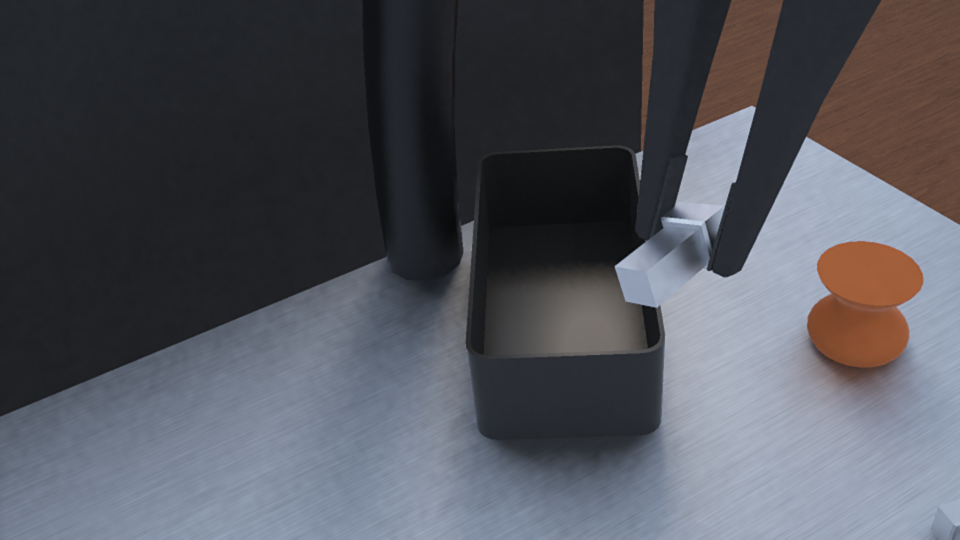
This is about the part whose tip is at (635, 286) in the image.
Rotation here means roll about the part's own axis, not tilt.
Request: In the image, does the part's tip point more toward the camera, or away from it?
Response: Toward

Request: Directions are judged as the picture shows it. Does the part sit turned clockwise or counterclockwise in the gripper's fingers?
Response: Counterclockwise

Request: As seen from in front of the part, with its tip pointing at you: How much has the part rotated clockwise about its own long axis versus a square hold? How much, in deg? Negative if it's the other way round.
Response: -20
